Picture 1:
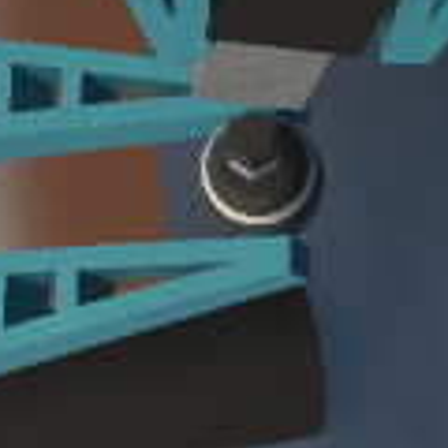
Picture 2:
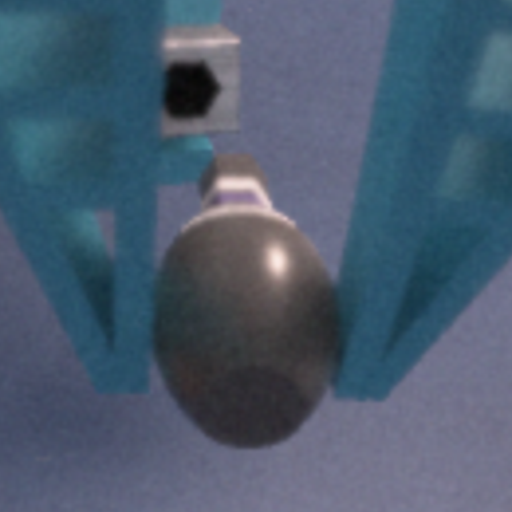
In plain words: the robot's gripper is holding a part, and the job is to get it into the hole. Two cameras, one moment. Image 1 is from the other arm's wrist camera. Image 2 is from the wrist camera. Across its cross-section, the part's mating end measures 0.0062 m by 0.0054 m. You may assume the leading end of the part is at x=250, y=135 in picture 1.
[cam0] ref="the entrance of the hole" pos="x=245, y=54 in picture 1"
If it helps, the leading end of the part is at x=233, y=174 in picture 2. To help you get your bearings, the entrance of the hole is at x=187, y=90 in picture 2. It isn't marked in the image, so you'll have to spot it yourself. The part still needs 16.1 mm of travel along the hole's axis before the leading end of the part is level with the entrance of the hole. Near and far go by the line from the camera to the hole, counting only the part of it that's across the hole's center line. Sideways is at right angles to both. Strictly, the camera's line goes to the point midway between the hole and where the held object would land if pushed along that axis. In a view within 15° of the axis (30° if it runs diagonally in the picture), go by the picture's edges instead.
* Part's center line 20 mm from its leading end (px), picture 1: x=260, y=177
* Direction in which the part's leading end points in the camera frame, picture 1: [-0.11, 0.00, -0.99]
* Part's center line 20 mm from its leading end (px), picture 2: x=243, y=308
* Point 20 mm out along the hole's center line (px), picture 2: x=245, y=141
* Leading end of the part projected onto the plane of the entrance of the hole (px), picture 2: x=188, y=130
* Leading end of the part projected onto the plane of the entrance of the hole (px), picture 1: x=289, y=60

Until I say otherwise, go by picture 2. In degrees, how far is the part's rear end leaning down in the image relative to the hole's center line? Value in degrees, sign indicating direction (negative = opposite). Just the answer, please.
17

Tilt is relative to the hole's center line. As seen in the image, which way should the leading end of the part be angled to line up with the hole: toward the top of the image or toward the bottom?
bottom

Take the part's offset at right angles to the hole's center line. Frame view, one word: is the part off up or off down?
down

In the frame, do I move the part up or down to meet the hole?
up

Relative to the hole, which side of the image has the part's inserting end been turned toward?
Right

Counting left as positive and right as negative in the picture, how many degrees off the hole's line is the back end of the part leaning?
12°

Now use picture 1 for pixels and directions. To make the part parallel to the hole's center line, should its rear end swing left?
Yes

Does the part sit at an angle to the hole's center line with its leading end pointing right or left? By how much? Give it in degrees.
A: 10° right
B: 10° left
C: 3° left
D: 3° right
B

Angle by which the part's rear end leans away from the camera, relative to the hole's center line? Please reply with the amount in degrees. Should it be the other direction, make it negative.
19

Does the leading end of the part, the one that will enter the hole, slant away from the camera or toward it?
toward
